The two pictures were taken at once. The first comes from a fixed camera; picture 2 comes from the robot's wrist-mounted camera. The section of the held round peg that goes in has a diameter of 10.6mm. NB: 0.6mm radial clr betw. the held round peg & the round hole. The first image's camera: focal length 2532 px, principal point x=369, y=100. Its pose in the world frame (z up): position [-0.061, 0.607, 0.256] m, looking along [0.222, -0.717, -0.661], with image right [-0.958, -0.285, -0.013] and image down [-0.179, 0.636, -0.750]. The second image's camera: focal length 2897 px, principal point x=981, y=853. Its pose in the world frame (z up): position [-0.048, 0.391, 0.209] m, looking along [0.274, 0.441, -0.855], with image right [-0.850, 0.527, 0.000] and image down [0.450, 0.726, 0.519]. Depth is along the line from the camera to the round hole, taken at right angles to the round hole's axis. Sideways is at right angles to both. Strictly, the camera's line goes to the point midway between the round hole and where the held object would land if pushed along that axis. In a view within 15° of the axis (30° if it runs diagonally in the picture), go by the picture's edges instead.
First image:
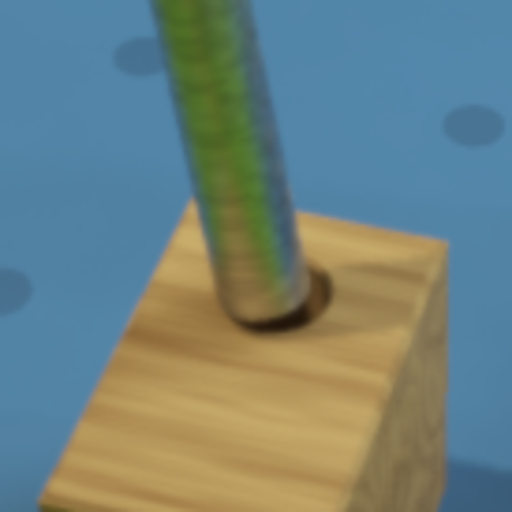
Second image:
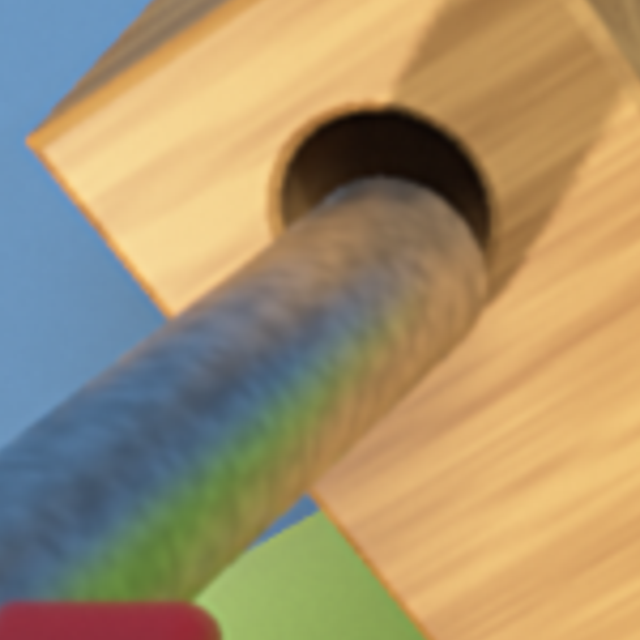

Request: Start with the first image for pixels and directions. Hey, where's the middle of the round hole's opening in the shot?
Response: x=275, y=291

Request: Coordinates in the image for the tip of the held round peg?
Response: x=264, y=291

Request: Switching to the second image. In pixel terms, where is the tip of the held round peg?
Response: x=396, y=270

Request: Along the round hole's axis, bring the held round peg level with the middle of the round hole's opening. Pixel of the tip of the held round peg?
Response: x=403, y=256

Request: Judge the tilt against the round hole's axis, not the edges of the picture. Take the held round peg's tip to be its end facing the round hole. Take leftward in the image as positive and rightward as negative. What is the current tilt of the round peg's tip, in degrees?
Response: -11°

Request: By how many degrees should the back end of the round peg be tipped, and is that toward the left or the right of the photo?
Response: 11°, toward the right.

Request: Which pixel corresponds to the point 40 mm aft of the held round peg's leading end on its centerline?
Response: x=46, y=571

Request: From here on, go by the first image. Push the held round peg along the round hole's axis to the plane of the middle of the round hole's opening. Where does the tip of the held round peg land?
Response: x=264, y=305

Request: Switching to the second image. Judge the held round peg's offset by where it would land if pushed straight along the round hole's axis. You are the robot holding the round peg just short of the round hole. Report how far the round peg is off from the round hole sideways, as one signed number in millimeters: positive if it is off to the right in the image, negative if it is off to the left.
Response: +2.0 mm

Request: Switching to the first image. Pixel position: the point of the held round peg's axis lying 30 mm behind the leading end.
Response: x=214, y=62

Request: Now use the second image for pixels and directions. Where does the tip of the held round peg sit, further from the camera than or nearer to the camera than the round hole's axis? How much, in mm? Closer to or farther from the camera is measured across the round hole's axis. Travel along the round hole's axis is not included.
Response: Further, 1.6 mm

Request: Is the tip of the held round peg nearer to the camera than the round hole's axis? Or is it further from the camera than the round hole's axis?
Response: Further

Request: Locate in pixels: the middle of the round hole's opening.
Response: x=383, y=216

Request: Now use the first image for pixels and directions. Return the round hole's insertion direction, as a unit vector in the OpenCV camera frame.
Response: [0.01, 0.75, 0.66]

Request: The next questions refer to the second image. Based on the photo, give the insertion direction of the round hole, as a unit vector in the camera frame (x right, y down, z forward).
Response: [0.00, -0.52, 0.85]

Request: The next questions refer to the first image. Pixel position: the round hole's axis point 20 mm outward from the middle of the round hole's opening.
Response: x=269, y=160

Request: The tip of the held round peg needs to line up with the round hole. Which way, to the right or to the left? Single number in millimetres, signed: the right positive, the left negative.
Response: 1.3

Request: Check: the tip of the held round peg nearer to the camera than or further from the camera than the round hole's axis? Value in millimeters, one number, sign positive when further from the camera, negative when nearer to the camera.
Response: -2.1
